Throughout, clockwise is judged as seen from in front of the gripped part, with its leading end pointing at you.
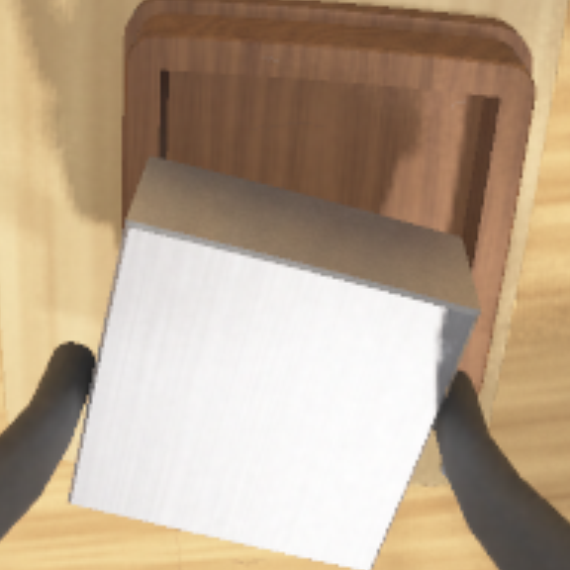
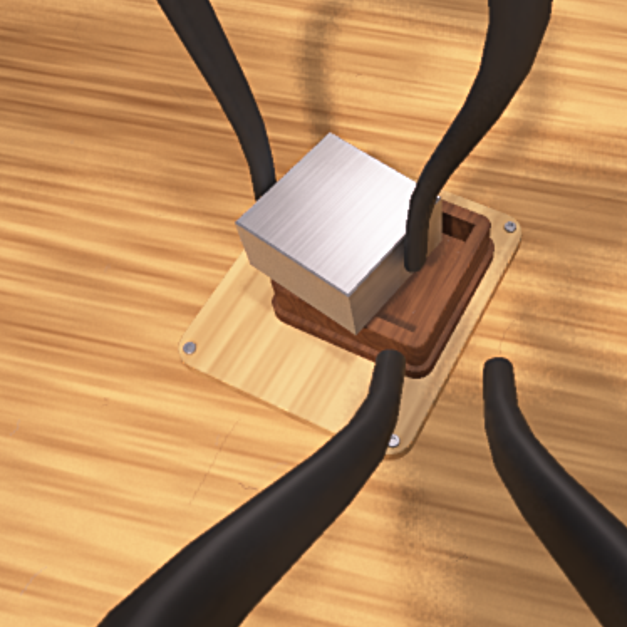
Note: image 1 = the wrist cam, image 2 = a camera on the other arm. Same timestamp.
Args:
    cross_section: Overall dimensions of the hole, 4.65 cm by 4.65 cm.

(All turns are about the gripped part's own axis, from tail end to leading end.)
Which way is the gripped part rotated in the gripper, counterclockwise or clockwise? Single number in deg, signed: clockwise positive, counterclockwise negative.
-11
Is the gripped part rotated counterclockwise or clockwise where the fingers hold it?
counterclockwise
